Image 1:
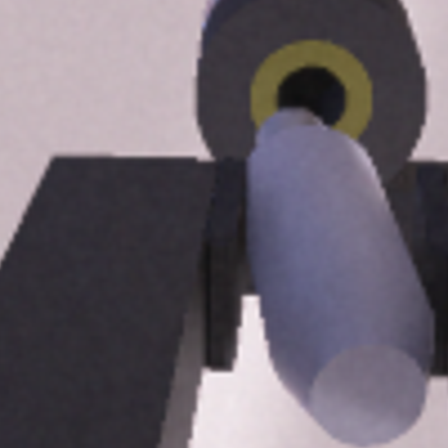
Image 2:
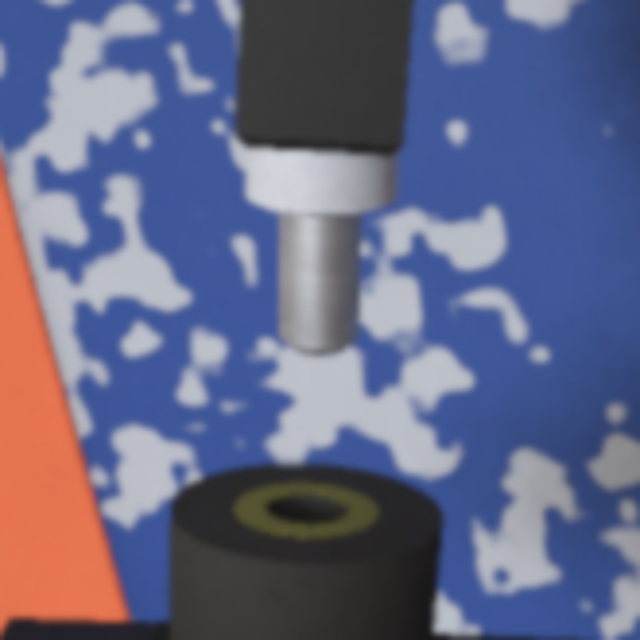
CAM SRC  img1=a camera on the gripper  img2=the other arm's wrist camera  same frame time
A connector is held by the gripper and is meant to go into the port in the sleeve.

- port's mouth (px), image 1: [311, 99]
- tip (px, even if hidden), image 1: [291, 138]
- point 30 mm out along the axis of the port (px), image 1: [323, 231]
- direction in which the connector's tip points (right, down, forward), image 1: [-0.12, -0.41, 0.90]
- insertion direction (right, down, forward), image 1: [-0.04, -0.38, 0.92]
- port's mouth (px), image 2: [306, 509]
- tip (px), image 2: [319, 346]
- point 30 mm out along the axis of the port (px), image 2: [325, 84]
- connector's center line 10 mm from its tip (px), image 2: [321, 208]
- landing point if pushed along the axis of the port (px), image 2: [312, 500]
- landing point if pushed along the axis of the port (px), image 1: [289, 95]

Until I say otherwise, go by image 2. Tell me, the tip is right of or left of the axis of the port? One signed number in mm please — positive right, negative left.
0.4

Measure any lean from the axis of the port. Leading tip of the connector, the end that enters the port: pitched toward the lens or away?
Away

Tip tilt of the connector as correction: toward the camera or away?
As correction, the tip should be tilted 5° toward the camera.

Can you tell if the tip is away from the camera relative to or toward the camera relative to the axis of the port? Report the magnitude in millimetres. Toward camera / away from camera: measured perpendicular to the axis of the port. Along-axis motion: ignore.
away, 1.9 mm

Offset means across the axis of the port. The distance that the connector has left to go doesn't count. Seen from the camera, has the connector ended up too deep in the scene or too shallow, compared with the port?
Too deep
